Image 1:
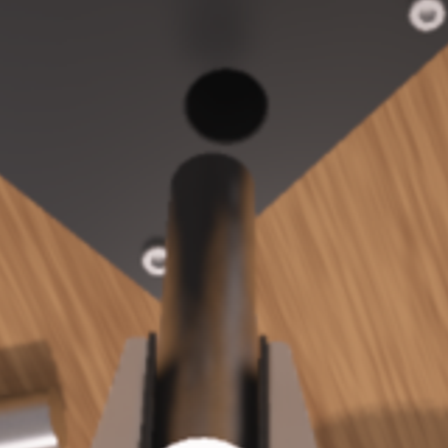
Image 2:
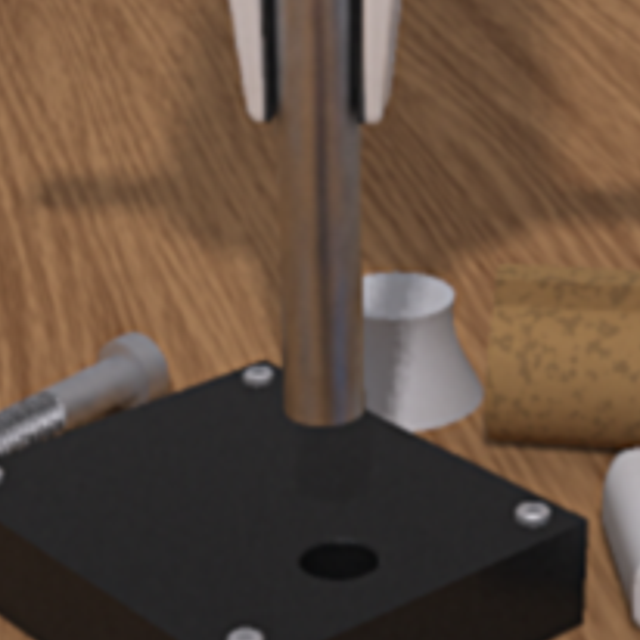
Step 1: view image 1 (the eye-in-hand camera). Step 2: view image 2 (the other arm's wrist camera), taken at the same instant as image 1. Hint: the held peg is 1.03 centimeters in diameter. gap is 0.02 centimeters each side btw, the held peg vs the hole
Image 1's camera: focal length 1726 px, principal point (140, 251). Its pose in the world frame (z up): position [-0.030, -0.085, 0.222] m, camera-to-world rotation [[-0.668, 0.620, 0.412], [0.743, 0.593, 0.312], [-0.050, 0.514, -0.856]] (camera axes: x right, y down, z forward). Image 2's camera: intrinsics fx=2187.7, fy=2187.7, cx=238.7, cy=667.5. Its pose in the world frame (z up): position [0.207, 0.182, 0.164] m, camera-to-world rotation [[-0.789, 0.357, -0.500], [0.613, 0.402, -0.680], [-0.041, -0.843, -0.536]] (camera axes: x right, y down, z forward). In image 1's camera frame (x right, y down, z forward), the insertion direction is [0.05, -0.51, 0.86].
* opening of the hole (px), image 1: (226, 107)
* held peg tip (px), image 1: (212, 190)
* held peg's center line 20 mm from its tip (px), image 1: (209, 277)
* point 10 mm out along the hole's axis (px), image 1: (225, 141)
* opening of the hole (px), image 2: (339, 559)
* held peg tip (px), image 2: (324, 408)
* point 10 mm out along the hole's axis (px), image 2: (337, 493)
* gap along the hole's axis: 23 mm
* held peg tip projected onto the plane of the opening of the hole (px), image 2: (328, 559)
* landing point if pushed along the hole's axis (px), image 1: (214, 107)

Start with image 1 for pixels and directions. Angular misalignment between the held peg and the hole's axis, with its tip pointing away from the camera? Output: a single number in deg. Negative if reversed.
0

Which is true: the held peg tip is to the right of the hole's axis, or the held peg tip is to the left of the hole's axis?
left

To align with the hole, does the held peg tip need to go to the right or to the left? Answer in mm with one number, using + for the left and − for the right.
-1

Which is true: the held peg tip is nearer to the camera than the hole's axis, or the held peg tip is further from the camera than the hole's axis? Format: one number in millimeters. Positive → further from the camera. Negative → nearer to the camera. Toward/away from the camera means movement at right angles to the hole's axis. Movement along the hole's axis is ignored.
0

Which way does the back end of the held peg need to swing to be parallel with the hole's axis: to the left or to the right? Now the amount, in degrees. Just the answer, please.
0 degrees

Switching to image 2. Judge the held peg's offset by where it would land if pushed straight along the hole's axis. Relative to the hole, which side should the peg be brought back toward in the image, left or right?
Right
